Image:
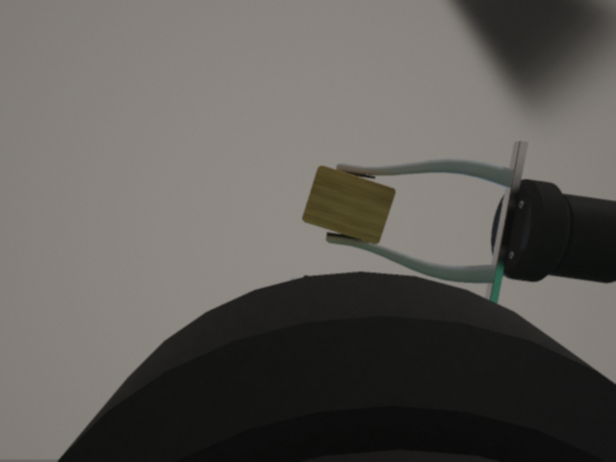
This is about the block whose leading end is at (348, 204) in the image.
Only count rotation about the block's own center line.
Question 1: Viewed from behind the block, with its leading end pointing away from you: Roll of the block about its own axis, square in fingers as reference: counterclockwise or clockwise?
counterclockwise
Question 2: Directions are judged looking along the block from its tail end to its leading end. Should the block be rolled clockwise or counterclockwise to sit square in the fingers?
clockwise
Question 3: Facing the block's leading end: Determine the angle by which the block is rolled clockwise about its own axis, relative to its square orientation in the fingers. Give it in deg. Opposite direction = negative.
9
